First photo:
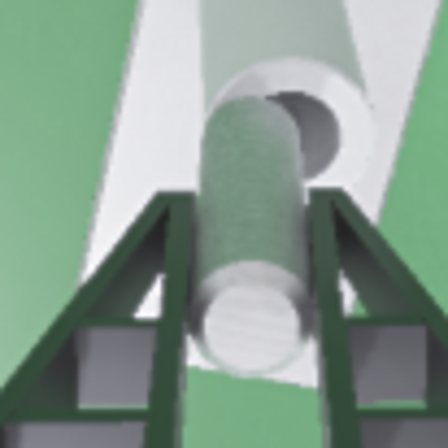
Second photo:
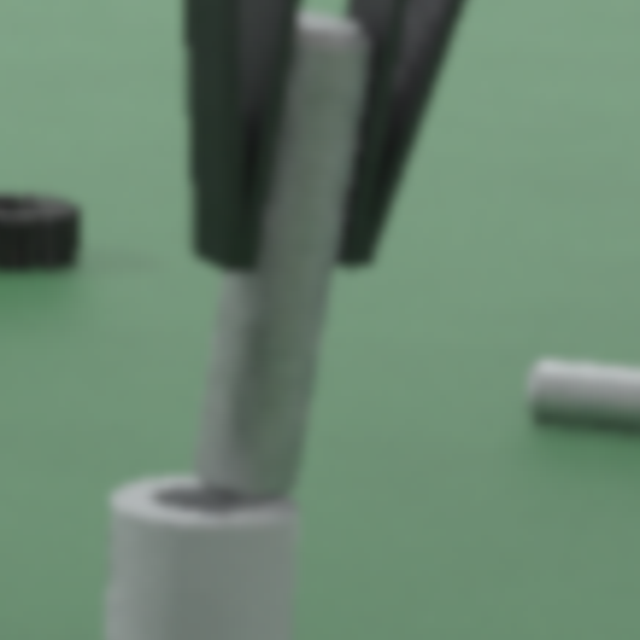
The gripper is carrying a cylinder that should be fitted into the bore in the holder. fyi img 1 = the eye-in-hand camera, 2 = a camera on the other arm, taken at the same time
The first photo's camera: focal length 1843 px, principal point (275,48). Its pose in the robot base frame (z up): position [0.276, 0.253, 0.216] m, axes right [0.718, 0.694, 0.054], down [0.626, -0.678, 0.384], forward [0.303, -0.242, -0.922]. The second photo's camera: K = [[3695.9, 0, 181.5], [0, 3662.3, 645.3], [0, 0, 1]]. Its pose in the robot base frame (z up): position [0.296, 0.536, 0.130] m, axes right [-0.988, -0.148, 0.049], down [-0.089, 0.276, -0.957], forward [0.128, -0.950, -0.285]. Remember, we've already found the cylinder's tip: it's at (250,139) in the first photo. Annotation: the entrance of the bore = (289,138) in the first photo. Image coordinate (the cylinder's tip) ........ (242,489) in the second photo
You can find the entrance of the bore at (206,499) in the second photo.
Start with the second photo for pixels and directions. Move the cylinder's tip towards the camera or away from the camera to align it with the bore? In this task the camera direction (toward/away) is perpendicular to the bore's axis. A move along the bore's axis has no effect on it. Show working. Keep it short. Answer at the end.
The second photo: leading end at (242,489), bore at (206,499)
The first photo: leading end at (250,139), bore at (289,138)
Let g be the gap along the axis, d the offset away from the second photo's camera, and s the offset to the right in the second photo
s ≈ 3.4 mm
In the second photo it looks 1.1 mm out along the axis: 0.97 g + 0.25 d = 1.1
In the first photo it looks -4.0 mm across the axis (right is positive): -0.7 d - 0.71 s = -4.0
Solving: g = 0.6 mm, d = 2.3 mm
Answer: Towards

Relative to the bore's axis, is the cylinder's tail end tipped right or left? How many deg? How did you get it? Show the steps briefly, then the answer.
Leading end at (242,489)
30 mm back along its center line: (292,184)
If it were straight, that would be at (260,176)
The difference has a component of 31.9 px right
At about 10.89 px/mm, that's 31.9 / 10.89 = 2.9 mm
Its tail end leans asin(2.9 / 30) = 6° that way, so its leading end points left
Answer: 6° right

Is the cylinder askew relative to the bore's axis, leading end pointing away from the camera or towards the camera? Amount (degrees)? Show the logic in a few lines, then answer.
If it were straight, the cylinder would be seen about 76° from end-on
It's seen about 72° from end-on
Its tail end leans 76 - 72 = 4° towards the camera, so its leading end points away from the camera
Answer: 4° away

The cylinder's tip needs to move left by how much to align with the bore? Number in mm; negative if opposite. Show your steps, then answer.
Leading end at (242,489), bore at (206,499)
Gap along the axis ≈ 0.6 mm
Pushed straight in, it lands at (242,495)
Its miss has a component of 36.4 px right
Scale that way ≈ 10.62 px/mm
Offset = 36.4 / 10.62 = 3.4 mm
Answer: 3.4
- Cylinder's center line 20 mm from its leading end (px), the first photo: (250,210)
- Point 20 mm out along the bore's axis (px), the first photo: (303,230)
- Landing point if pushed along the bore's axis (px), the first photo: (250,137)
